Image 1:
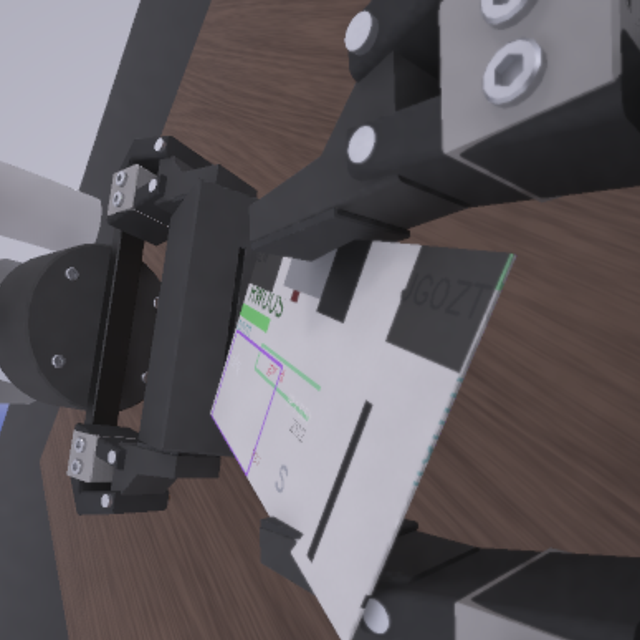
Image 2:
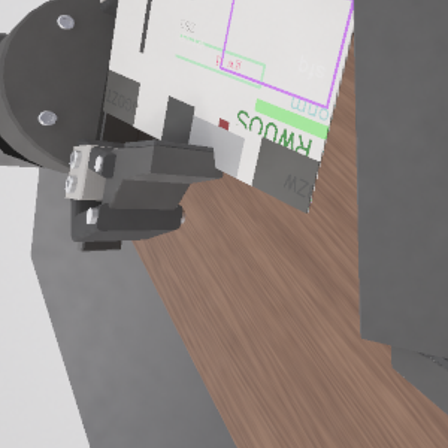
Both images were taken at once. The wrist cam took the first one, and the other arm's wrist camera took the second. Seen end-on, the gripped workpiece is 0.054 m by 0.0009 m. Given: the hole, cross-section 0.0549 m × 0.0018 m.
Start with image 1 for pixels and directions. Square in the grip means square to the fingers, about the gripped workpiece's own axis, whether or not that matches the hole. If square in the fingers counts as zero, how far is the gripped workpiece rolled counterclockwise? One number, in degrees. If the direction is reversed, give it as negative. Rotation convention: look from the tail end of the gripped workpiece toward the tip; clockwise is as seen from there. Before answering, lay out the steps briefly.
Across its tip, its midline runs from (212, 409) to (264, 237)
Square in the fingers, that would run from (232, 411) to (243, 232)
So it's rolled about 14° clockwise
Answer: -14
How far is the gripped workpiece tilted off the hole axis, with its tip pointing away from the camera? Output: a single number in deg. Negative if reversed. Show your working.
Tip at (237, 327)
50 mm back along its center line: (307, 381)
If it were straight, that would be at (334, 294)
The difference has a component of 43.4 px towards the camera
At about 4.52 px/mm, that's 43.4 / 4.52 = 9.6 mm
Its tail end leans asin(9.6 / 50) = 11° that way, so its tip points away from the camera
Answer: 11
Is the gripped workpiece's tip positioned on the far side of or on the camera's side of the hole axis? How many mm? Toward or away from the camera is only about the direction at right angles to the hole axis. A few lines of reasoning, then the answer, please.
Image 1: tip at (237, 327), hole at (231, 332)
Image 2: tip at (333, 112), hole at (391, 114)
Let g be the gap along the axis, d the offset away from image 1's camera, and s the offset downward in image 1
s ≈ -0.8 mm
In image 1 it looks 2.2 mm out along the axis: 0.37 g + 0.93 d + 0.01 s = 2.2
In image 2 it looks 14.2 mm out along the axis: 0.89 g - 0.39 d - 0.22 s = 14.2
Solving: g = 14.3 mm, d = -3.3 mm
Answer: camera's side, 3.3 mm
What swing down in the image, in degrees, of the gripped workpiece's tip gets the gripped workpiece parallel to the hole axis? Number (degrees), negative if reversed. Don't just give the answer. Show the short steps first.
Tip at (237, 327)
50 mm back along its center line: (307, 381)
If it were straight, that would be at (334, 294)
The difference has a component of 73.6 px down in the image
At about 5.26 px/mm, that's 73.6 / 5.26 = 14.0 mm
Its tail end leans asin(14.0 / 50) = 16° that way, so its tip points up in the image
Answer: 16
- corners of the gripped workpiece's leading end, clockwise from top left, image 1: (263, 236), (266, 237), (214, 409), (211, 409)
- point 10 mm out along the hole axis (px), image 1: (243, 328)
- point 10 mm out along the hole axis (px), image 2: (355, 116)
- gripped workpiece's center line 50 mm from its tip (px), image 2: (192, 59)
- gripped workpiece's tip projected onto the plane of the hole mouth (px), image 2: (384, 110)
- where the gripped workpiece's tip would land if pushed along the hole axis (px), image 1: (221, 332)
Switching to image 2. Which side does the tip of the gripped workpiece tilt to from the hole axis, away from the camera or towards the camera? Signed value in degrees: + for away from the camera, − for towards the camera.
1
